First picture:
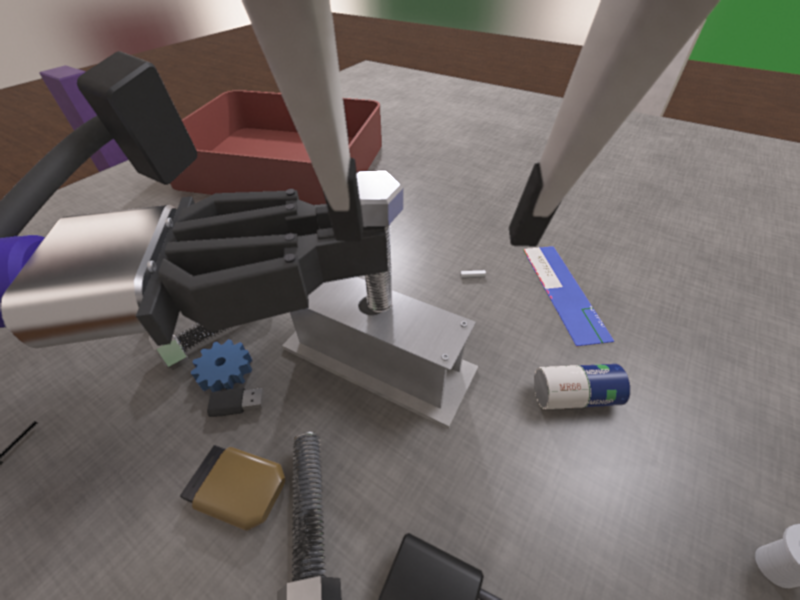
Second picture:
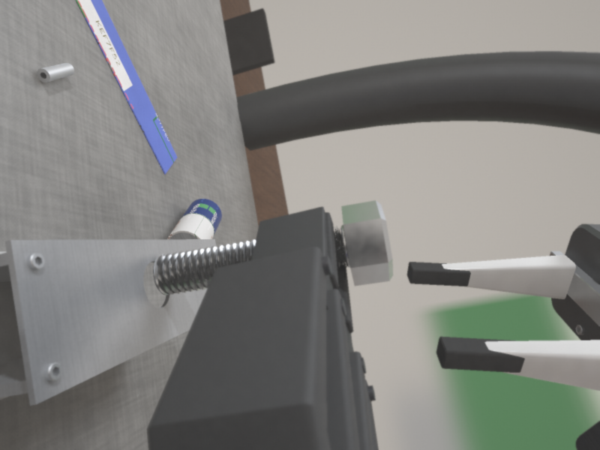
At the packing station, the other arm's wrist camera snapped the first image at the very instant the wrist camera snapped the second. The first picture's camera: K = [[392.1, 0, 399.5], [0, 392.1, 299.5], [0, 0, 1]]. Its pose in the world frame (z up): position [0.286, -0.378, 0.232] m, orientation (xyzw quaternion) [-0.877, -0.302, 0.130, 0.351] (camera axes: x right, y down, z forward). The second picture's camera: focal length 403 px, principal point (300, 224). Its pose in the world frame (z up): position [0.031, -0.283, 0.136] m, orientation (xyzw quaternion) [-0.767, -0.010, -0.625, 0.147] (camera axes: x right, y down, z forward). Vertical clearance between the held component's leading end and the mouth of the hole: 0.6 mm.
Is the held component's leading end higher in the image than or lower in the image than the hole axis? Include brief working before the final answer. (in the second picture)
Tip at (163, 274), hole at (157, 284)
Gap along the axis ≈ 0.6 mm
Pushed straight in, it lands at (161, 275)
Its miss has a component of 8.2 px up in the image
Scale that way ≈ 2.66 px/mm
Offset = 8.2 / 2.66 = 3.1 mm
Final answer: higher
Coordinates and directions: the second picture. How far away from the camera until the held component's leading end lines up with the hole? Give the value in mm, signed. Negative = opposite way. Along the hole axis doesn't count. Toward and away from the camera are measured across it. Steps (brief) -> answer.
The second picture: tip at (163, 274), hole at (157, 284)
The first picture: tip at (380, 303), hole at (372, 305)
Let g be the gap along the axis, d the offset away from the second picture's camera, and s the offset downward in the second picture
s ≈ -3.1 mm
In the second picture it looks 2.5 mm out along the axis: 0.86 g + 0.51 d + 0.01 s = 2.5
In the first picture it looks 0.6 mm out along the axis: 0.69 g - 0.41 d - 0.6 s = 0.6
Solving: g = 0.6 mm, d = 4.0 mm
Final answer: -4.0
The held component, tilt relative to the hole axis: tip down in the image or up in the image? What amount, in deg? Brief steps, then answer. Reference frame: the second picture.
Tip at (163, 274)
50 mm back along its center line: (290, 254)
If it were straight, that would be at (288, 248)
The difference has a component of 6.7 px down in the image
At about 2.77 px/mm, that's 6.7 / 2.77 = 2.4 mm
Its rear end leans asin(2.4 / 50) = 3° that way, so its tip points up in the image
Final answer: 3° up
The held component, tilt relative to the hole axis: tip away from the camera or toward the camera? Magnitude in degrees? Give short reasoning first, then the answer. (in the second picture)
If it were straight, the held component would be seen about 60° from end-on
It's seen about 62° from end-on
Its rear end leans 62 - 60 = 2° away from the camera, so its tip points toward the camera
Final answer: 2° toward
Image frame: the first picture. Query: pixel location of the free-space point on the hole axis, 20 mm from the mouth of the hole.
(369, 281)
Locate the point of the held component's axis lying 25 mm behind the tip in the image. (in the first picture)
(378, 275)
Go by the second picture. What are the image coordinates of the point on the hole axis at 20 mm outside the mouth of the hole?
(207, 274)
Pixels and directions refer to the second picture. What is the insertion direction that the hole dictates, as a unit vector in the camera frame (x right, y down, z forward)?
[-0.96, 0.21, 0.18]
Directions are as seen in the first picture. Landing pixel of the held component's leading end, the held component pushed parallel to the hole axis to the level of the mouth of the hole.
(380, 303)
